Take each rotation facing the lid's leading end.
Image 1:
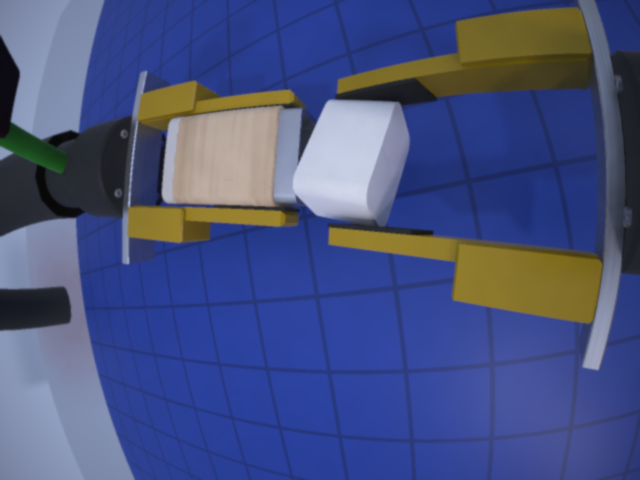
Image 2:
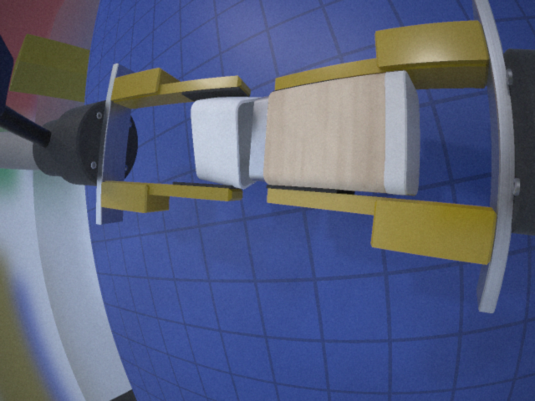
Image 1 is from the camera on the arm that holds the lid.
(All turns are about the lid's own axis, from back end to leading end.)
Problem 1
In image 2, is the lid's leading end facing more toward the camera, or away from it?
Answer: Toward
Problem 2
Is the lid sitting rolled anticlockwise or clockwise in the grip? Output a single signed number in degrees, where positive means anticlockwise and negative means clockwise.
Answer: 22
